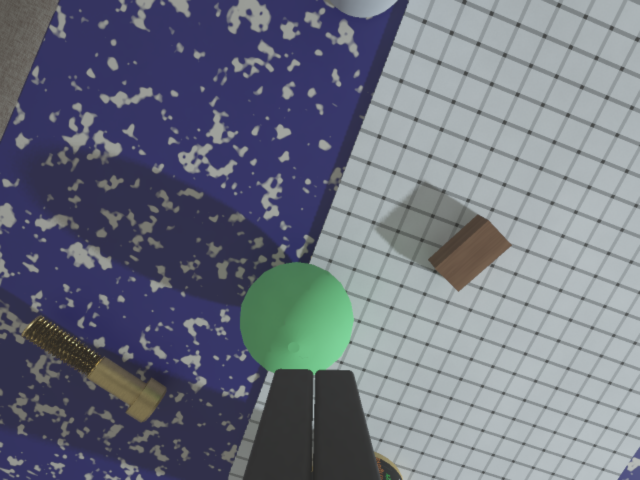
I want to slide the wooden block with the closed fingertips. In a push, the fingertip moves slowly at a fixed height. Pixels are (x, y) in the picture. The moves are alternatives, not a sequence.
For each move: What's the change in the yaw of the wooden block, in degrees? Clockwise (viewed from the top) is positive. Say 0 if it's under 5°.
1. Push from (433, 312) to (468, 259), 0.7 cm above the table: -22
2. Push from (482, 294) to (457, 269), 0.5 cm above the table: 38
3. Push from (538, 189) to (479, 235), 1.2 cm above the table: -10
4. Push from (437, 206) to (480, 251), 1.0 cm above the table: 47
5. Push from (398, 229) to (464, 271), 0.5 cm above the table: -60
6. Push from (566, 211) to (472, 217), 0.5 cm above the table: -34
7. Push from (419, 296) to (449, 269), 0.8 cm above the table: 0
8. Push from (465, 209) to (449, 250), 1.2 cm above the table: -13
